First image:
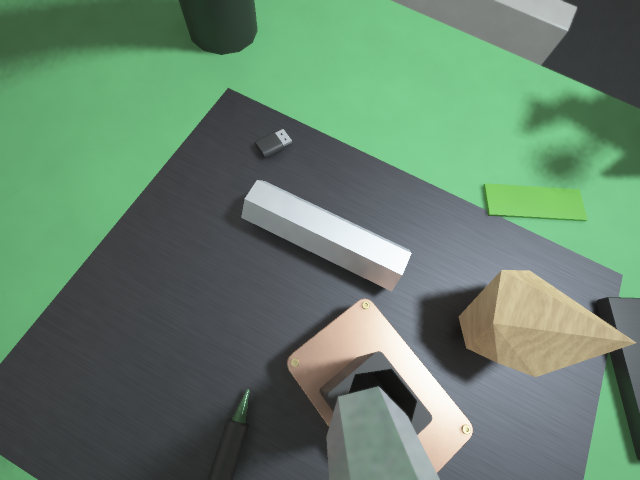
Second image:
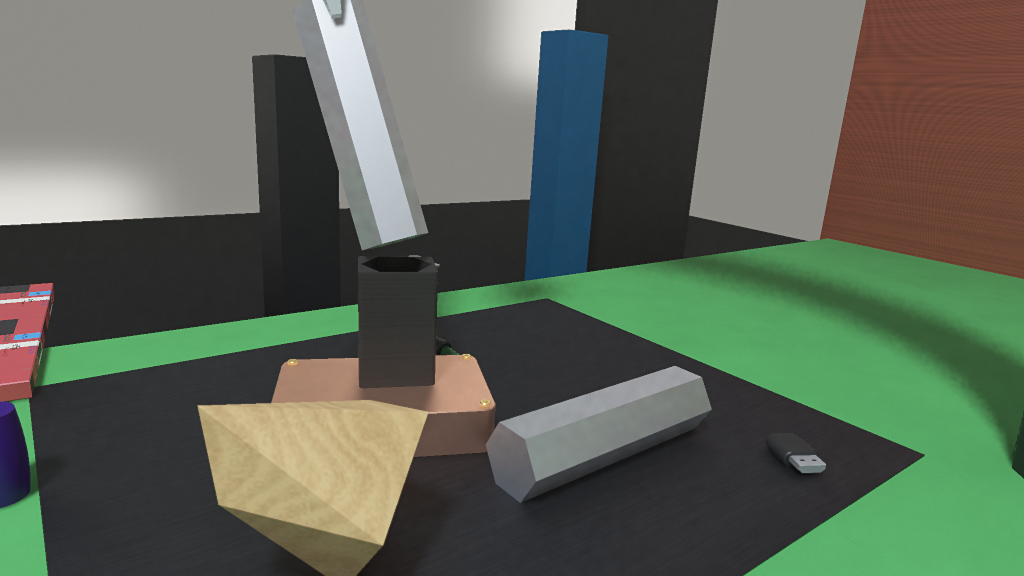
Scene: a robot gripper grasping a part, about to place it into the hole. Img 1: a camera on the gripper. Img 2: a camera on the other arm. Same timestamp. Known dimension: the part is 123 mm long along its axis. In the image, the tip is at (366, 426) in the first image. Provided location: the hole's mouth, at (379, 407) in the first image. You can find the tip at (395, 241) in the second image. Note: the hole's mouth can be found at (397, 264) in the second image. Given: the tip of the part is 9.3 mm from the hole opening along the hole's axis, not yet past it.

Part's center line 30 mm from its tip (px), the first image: (380, 474)
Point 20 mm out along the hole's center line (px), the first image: (390, 411)
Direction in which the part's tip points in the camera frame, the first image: [-0.02, -0.01, 1.00]
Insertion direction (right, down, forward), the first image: [-0.07, 0.36, 0.93]
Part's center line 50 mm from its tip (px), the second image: (368, 147)
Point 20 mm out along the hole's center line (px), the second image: (397, 225)
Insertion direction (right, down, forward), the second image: [-0.06, 0.96, 0.28]
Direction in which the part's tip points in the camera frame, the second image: [0.26, 0.96, 0.08]
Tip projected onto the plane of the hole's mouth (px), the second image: (395, 259)
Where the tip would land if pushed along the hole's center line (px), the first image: (363, 423)

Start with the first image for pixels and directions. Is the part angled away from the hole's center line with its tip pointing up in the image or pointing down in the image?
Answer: Up

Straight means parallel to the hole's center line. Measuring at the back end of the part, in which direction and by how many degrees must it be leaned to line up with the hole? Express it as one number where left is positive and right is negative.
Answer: -2°

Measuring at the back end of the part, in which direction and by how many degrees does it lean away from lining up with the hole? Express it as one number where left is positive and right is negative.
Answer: +2°

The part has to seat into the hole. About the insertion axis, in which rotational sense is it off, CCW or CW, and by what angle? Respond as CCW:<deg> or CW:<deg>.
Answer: CCW:7

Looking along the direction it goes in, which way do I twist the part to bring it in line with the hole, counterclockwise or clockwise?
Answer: Twist it 7° clockwise.

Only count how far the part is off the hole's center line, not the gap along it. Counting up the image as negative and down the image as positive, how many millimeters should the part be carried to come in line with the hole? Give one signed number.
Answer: -7 mm

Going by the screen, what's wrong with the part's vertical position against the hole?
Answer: It's low

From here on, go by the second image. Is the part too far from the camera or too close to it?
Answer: Too far from the camera, by 10 mm.
